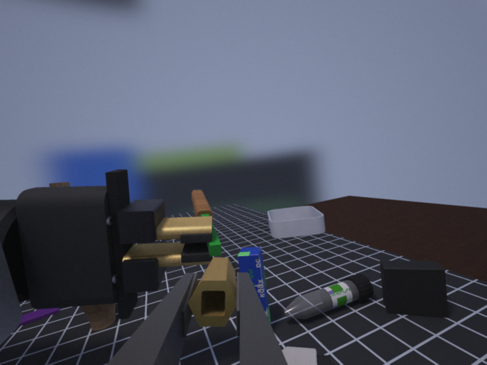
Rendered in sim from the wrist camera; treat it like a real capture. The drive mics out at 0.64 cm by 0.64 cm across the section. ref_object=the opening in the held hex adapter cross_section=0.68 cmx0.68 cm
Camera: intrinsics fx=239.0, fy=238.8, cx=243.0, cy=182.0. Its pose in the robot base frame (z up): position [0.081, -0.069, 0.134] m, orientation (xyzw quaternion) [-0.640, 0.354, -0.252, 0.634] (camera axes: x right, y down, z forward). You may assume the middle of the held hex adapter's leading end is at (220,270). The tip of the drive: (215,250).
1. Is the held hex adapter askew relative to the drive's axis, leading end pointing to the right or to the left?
Right
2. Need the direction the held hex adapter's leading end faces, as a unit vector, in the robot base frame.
[0.70, 0.67, -0.23]
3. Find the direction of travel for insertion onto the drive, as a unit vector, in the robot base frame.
[0.60, 0.79, 0.11]
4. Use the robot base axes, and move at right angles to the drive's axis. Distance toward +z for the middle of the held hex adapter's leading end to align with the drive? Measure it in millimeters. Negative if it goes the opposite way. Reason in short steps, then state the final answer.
Move to the right ≈ 1.0 mm, along [0.77, -0.61, 0.17]
Move further from the camera ≈ -2.4 mm, along [0.20, -0.02, -0.98]
z: 1.0 × 0.17 + -2.4 × -0.98 = 2.5 mm
=> 2.5
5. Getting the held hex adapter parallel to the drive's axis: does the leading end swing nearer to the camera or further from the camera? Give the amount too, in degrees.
21° nearer
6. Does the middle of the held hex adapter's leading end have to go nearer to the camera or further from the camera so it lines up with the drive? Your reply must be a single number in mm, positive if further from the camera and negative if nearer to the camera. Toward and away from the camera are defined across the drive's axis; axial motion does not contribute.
-2.4
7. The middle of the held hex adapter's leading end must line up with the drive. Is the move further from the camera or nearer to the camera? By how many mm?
2.4 mm nearer
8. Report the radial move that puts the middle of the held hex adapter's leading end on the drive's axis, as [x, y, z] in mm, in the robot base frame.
[0.3, -0.5, 2.5]
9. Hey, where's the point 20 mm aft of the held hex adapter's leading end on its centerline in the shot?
(218,280)
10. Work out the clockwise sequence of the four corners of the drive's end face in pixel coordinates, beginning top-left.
(209,245), (221,244), (221,255), (210,256)
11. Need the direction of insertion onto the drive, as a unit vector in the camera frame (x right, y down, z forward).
[-0.25, -0.15, 0.96]
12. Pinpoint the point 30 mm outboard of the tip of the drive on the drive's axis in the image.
(225,279)
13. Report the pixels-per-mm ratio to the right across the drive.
1.8
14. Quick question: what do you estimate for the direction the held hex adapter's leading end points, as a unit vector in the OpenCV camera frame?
[-0.05, 0.17, 0.98]
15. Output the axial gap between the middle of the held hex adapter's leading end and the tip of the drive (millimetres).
17.2
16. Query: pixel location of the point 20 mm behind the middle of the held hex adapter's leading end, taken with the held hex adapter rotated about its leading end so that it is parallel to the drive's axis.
(228,295)
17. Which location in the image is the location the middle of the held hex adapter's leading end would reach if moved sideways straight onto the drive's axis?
(220,265)
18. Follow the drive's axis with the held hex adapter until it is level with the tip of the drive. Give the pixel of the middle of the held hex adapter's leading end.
(215,254)
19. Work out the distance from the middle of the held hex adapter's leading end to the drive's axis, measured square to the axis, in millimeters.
2.6
